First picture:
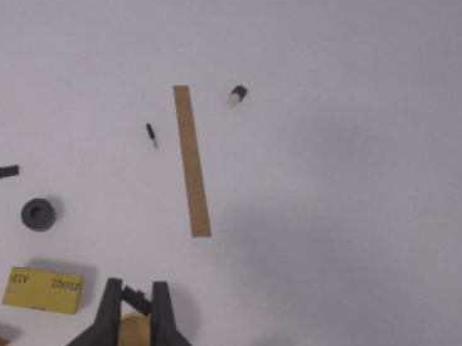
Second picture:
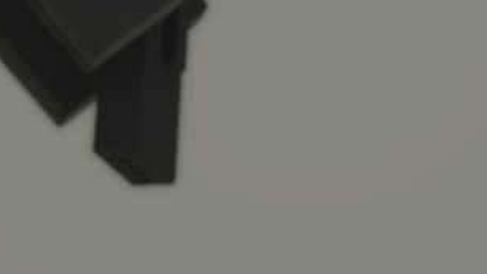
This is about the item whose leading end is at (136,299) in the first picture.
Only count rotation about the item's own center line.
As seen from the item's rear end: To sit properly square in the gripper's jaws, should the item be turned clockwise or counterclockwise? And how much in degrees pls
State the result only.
29° counterclockwise
